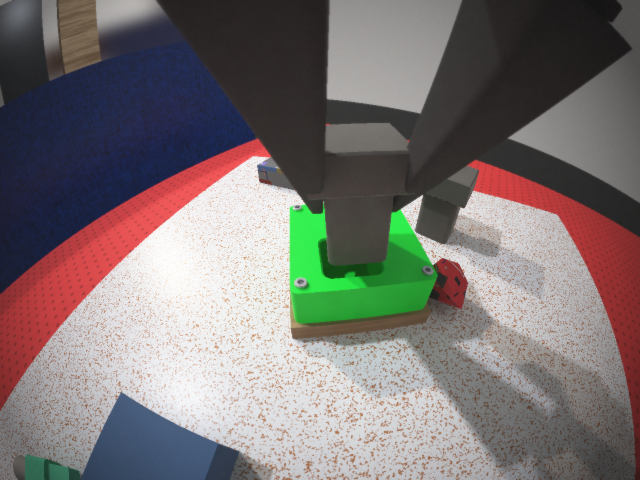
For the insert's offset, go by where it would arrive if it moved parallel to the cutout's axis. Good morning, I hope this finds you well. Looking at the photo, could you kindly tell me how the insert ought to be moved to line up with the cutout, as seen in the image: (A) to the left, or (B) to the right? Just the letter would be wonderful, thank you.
A

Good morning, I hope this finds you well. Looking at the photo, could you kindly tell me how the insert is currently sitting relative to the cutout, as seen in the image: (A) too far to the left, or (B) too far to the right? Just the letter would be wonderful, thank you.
B

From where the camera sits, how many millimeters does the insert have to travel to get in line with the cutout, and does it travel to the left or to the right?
2.4 mm, to the left

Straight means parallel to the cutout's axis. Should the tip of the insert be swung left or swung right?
It should be swung left.

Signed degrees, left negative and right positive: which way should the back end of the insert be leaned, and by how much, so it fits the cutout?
+3°

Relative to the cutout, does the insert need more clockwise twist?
No.

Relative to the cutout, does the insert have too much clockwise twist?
Yes.

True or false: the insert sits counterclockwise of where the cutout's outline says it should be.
False.

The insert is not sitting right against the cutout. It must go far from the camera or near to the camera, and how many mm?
Near to the camera, by 5.2 mm.
